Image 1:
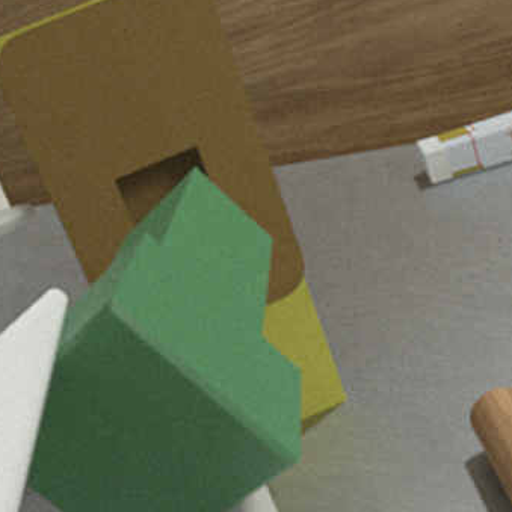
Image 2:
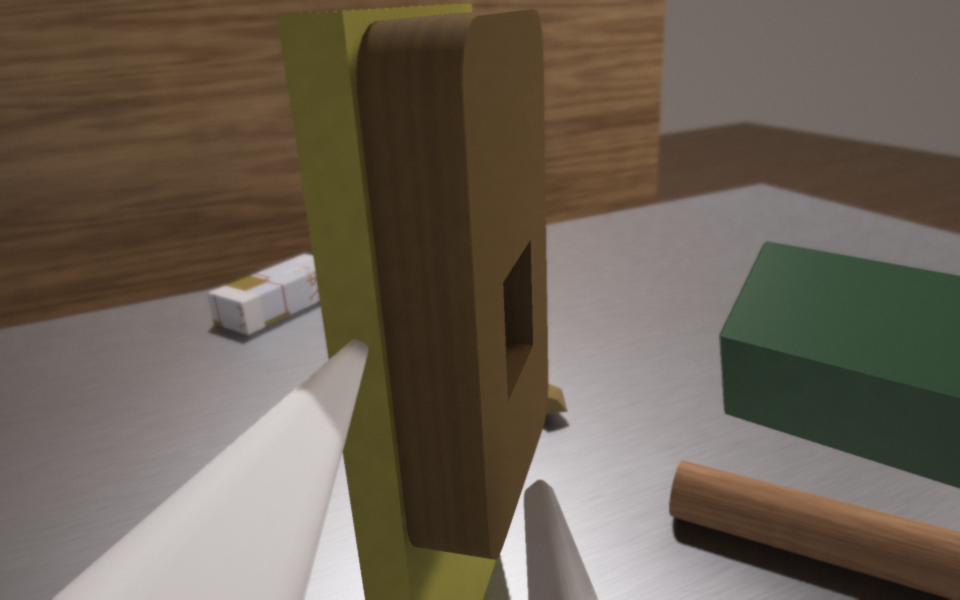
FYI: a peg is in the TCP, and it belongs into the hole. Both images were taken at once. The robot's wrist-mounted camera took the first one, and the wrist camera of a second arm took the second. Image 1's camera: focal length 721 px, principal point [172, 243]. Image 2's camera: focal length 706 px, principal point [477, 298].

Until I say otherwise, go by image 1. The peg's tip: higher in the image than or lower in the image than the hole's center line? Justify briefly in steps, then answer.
Leading end at [198, 236], hole at [171, 202]
Gap along the axis ≈ 46.8 mm
Pushed straight in, it lands at [170, 200]
Its miss has a component of 2.1 px toward the top of the picture
Scale that way ≈ 3.15 px/mm
Offset = 2.1 / 3.15 = 0.7 mm
Answer: higher
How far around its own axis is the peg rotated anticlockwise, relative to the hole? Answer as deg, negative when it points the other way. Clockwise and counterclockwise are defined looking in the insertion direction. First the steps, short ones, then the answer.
Across its leading end, its midline runs from [162, 203] to [234, 268]
Matched to the hole, that would run from [181, 191] to [215, 279]
So it's rolled about 27° anticlockwise
Answer: 27
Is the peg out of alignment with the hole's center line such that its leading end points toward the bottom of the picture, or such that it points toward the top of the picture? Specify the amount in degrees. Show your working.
Leading end at [198, 236]
50 mm back along its center line: [162, 342]
If it were straight, that would be at [249, 301]
The difference has a component of 42.7 px toward the bottom of the picture
At about 5.07 px/mm, that's 42.7 / 5.07 = 8.4 mm
Its rear end leans asin(8.4 / 50) = 10° that way, so its leading end points toward the top of the picture
Answer: up, 10°
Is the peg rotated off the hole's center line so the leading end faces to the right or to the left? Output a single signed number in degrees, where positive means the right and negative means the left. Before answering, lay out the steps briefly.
Leading end at [198, 236]
50 mm back along its center line: [162, 342]
If it were straight, that would be at [249, 301]
The difference has a component of 82.6 px to the left
At about 5.29 px/mm, that's 82.6 / 5.29 = 15.6 mm
Its rear end leans asin(15.6 / 50) = 18° that way, so its leading end points to the right
Answer: 18
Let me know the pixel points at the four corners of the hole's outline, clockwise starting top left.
[114, 179], [196, 145], [226, 225], [147, 258]
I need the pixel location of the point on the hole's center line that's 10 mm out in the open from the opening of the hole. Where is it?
[176, 209]
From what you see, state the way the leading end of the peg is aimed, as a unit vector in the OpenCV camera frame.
[0.17, -0.41, 0.90]
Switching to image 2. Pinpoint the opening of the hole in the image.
[519, 317]
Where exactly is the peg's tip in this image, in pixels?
[743, 328]
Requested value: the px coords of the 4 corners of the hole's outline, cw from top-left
[530, 239], [533, 345], [507, 402], [503, 282]
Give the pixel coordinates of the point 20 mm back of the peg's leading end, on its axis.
[849, 355]
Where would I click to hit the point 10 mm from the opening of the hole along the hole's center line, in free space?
[564, 320]
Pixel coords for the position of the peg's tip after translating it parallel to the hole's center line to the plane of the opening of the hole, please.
[519, 314]
